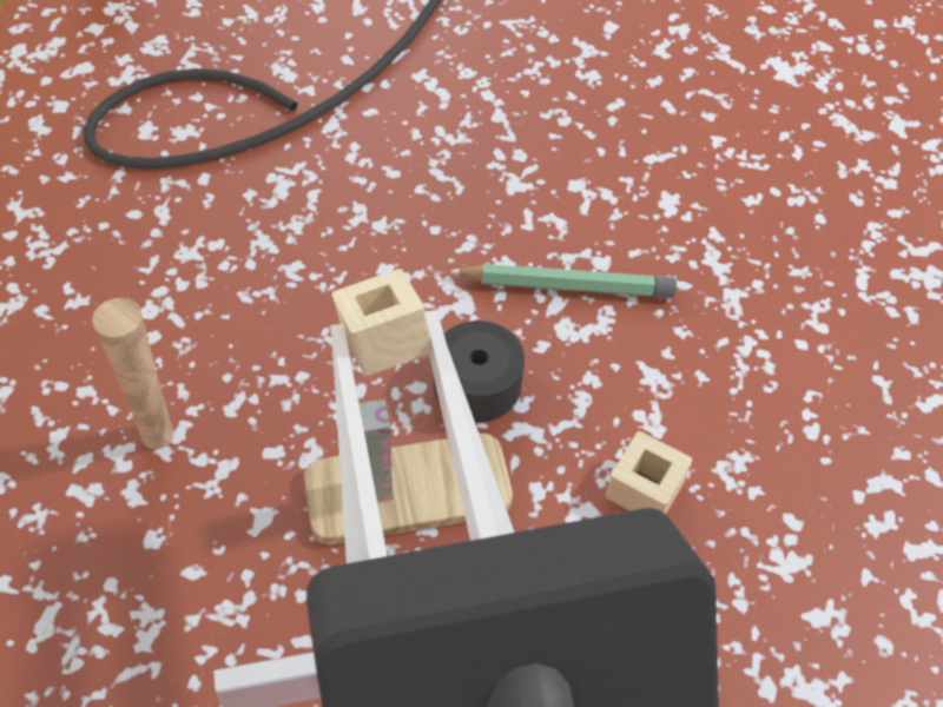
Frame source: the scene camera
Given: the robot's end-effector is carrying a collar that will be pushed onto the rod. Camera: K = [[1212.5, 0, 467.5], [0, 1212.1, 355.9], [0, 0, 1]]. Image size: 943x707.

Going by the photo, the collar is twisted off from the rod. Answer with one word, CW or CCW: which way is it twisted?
CCW

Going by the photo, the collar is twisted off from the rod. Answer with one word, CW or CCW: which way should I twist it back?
CW

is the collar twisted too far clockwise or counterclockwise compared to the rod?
counterclockwise

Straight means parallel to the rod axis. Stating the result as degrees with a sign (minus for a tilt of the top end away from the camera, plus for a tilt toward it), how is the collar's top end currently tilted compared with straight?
-16°

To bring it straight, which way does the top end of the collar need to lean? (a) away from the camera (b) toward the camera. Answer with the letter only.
b

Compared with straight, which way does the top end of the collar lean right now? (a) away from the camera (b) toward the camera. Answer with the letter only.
a

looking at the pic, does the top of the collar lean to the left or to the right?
left

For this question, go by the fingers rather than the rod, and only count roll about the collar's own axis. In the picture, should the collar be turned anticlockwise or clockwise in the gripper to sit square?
clockwise

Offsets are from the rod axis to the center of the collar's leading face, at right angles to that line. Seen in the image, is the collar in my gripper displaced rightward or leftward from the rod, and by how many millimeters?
Rightward, 7 mm

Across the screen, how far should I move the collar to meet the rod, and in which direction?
7 mm to the left
